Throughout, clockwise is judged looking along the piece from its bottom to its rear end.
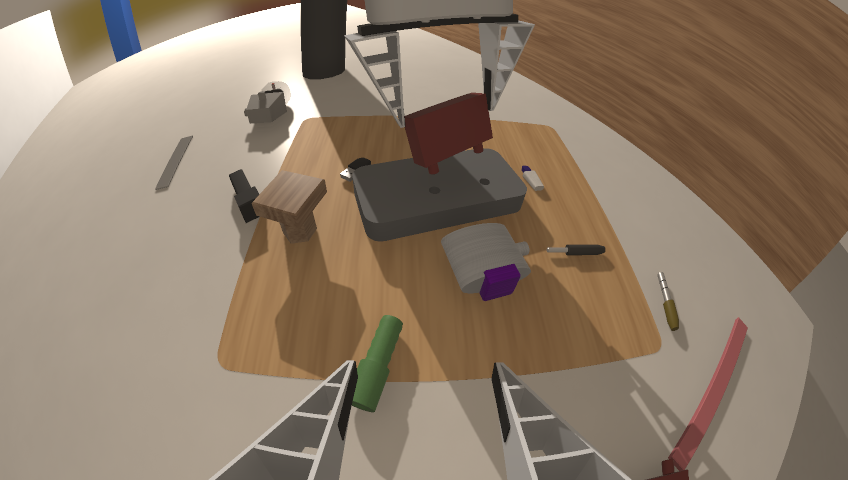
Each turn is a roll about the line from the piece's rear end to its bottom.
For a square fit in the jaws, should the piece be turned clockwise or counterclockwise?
Counterclockwise
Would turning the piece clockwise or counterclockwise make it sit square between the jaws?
Counterclockwise
